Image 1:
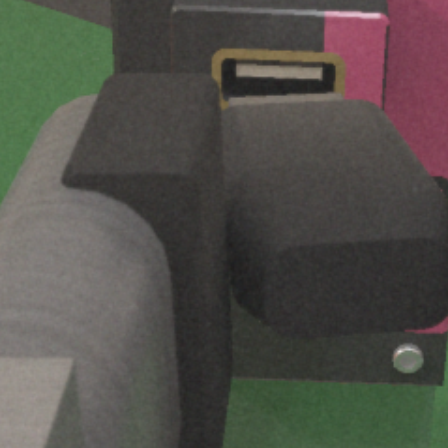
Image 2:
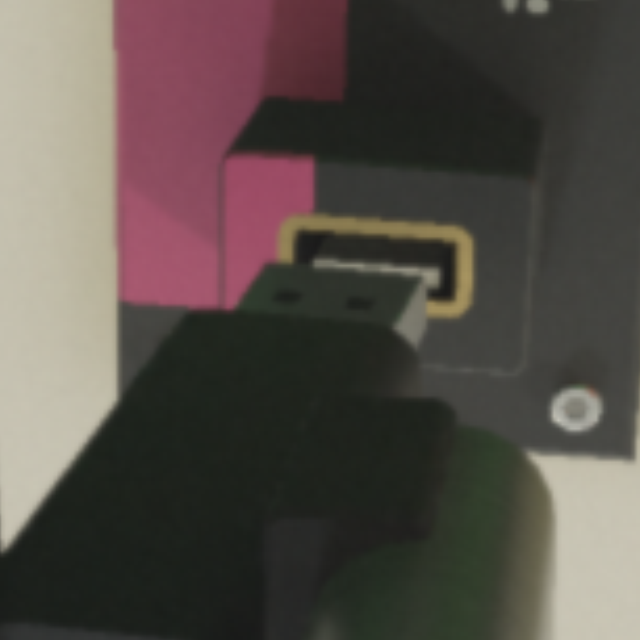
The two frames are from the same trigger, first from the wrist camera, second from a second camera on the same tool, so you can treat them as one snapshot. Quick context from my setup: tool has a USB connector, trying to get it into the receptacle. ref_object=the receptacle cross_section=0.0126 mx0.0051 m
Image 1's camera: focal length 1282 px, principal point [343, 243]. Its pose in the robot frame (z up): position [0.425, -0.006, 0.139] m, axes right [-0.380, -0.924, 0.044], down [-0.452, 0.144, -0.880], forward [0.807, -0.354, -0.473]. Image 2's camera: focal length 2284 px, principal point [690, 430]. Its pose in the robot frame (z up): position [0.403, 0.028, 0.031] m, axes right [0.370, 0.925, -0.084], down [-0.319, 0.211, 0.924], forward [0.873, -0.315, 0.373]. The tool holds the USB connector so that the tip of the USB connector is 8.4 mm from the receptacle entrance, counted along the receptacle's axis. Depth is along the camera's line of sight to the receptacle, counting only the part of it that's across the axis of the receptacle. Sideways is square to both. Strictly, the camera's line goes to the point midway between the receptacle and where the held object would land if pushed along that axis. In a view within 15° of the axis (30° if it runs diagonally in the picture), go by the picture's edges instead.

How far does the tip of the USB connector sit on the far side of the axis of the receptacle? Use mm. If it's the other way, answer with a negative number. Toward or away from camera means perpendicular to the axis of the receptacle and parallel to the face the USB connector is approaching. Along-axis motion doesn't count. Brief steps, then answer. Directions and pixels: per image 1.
Image 1: leading end at [285, 115], receptacle at [278, 81]
Image 2: leading end at [347, 293], receptacle at [375, 265]
Let g be the gap along the axis, d the offset away from image 1's camera, and s the offset to the right in image 1
s ≈ 1.2 mm
In image 1 it looks 3.4 mm out along the axis: 0.36 g + 0.93 d - 0.01 s = 3.4
In image 2 it looks 2.7 mm out along the axis: 0.33 g - 0.92 d + 0.21 s = 2.7
Solving: g = 8.5 mm, d = 0.4 mm
Final answer: +0.4
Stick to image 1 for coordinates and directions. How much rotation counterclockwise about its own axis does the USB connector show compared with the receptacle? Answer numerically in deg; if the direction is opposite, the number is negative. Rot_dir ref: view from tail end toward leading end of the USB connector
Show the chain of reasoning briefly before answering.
Across its leading end, its midline runs from [228, 118] to [341, 112]
Matched to the receptacle, that would run from [228, 115] to [341, 115]
So it's rolled about 3° counterclockwise
Final answer: +3
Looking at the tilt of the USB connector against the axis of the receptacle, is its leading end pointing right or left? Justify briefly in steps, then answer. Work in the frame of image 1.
Leading end at [285, 115]
30 mm back along its center line: [324, 204]
If it were straight, that would be at [271, 251]
The difference has a component of 46.7 px right
At about 11.83 px/mm, that's 46.7 / 11.83 = 3.9 mm
Its tail end leans asin(3.9 / 30) = 7° that way, so its leading end points left
Final answer: Left
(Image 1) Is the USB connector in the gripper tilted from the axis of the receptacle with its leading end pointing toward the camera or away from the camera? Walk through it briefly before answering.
Leading end at [285, 115]
30 mm back along its center line: [324, 204]
If it were straight, that would be at [271, 251]
The difference has a component of 49.1 px toward the camera
At about 10.48 px/mm, that's 49.1 / 10.48 = 4.7 mm
Its tail end leans asin(4.7 / 30) = 9° that way, so its leading end points away from the camera
Final answer: Away
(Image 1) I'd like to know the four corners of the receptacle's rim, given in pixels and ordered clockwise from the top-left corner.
[221, 57], [335, 62], [333, 105], [221, 101]
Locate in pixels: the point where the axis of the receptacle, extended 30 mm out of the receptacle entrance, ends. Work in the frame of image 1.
[263, 201]
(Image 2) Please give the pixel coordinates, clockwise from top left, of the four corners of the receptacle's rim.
[294, 227], [459, 240], [456, 303], [292, 291]
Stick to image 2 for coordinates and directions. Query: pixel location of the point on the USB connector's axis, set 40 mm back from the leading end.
[158, 594]
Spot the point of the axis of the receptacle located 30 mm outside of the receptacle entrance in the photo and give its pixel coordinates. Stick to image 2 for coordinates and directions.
[321, 409]
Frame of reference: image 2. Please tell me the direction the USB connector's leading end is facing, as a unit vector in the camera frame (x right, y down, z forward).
[0.15, -0.49, 0.86]
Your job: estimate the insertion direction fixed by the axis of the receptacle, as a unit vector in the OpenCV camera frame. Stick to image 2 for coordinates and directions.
[-0.01, -0.38, 0.93]
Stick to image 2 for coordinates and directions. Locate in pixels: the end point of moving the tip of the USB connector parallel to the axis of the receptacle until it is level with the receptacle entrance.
[361, 258]
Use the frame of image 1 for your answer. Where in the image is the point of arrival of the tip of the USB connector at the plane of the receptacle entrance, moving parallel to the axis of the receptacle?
[288, 86]
